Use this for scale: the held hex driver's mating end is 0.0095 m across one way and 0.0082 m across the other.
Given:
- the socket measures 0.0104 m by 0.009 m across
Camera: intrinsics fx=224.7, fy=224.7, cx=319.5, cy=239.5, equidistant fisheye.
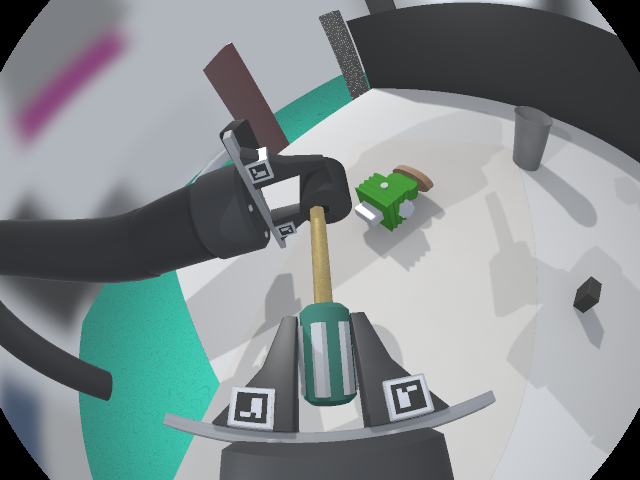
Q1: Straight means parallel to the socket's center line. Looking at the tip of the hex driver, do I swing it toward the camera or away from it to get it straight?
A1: Away
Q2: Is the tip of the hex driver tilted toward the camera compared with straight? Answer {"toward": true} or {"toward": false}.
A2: {"toward": true}
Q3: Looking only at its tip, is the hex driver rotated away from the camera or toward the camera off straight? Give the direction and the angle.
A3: Toward the camera, 2.5°
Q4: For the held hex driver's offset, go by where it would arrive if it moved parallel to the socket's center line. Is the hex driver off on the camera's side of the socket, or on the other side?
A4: the camera's side
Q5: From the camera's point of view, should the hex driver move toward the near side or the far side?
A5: Toward the far side.
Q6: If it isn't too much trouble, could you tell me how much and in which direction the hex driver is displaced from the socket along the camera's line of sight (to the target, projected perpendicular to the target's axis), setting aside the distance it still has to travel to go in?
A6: 21.2 mm toward the camera
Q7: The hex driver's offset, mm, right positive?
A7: -4.4 mm
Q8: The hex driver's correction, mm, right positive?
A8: 4.4 mm
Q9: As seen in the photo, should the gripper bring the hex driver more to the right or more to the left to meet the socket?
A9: It should bring it more to the right.
